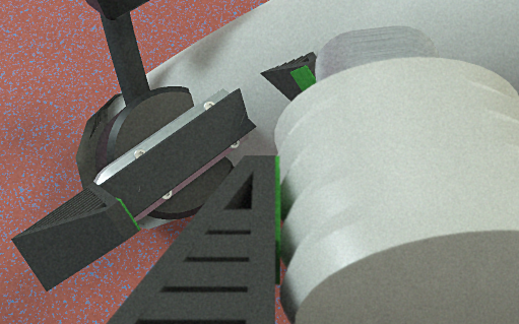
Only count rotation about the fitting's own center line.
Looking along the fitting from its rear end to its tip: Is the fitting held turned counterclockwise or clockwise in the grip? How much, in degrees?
7° counterclockwise

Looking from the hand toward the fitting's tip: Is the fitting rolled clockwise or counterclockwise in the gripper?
Counterclockwise

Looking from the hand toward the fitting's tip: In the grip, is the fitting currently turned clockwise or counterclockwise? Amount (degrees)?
7° counterclockwise
